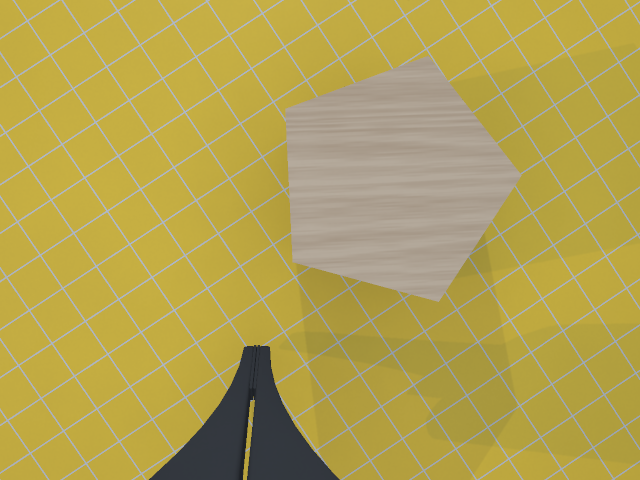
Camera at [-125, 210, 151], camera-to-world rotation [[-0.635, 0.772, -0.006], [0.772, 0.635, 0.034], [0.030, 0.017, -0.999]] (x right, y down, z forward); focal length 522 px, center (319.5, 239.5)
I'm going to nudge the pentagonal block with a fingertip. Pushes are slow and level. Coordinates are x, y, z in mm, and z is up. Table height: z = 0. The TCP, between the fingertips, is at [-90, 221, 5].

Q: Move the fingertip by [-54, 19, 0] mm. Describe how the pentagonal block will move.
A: It slides, and turns counterclockwise by about 30° (seen from above).

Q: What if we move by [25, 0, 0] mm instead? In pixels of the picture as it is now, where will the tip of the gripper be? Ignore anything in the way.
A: [199, 421]
